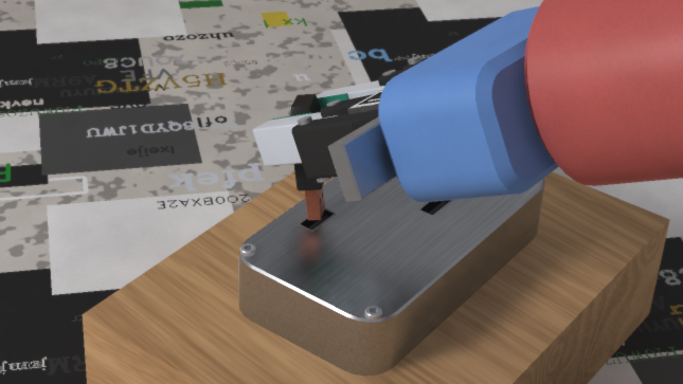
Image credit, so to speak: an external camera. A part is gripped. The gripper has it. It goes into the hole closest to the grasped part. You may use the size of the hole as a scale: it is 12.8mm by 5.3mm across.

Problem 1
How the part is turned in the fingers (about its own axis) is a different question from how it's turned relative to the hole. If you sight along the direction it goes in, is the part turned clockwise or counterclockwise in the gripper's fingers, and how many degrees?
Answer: Counterclockwise, 30 degrees
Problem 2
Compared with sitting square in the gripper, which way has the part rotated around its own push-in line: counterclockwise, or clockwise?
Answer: It has rotated counterclockwise, by 30 degrees.
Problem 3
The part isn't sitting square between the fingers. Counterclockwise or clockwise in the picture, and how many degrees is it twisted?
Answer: Counterclockwise, 30°
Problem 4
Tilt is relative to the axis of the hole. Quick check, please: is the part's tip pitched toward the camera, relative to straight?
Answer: Yes
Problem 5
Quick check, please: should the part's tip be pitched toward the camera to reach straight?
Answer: No
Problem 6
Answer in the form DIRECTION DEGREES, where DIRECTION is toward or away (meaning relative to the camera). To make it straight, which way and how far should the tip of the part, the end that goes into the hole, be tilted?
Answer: away 14
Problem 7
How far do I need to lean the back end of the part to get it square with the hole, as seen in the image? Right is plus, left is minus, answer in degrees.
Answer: 9°
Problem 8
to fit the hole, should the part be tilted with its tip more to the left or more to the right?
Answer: left
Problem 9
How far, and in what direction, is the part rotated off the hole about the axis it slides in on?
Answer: 30 degrees counterclockwise
